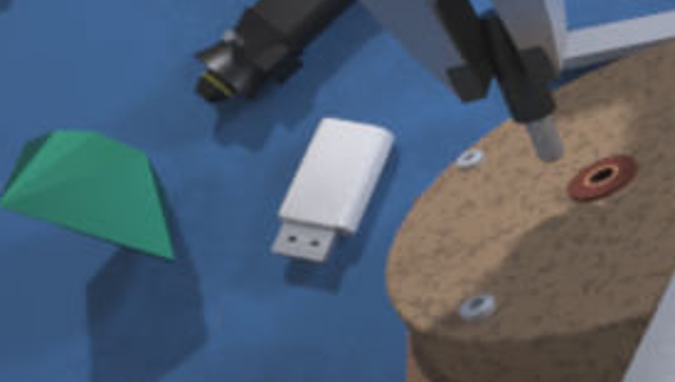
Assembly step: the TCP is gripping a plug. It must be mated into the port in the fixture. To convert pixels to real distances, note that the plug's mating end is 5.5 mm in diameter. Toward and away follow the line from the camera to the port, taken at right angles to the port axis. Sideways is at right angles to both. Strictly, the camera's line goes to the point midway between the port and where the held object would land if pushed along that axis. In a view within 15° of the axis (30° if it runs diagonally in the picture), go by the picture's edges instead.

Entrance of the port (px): (601, 175)
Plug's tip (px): (553, 158)
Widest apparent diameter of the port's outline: 28 px
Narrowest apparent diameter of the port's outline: 12 px
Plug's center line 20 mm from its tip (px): (519, 74)
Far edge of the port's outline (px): (598, 170)
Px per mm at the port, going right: 4.7
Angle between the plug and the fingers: 8 degrees
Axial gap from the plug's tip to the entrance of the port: 10.6 mm
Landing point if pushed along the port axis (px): (575, 198)
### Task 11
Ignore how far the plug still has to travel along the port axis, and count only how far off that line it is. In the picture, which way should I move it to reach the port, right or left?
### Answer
right
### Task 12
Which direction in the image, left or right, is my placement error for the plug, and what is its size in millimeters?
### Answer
Left, 7.1 mm
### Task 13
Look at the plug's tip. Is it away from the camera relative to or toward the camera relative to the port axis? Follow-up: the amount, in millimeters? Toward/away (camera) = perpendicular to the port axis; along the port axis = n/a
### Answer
Toward, 4.1 mm
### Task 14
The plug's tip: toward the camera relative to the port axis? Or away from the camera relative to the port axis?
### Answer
Toward
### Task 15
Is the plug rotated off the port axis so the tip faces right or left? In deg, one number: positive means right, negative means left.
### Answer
-5
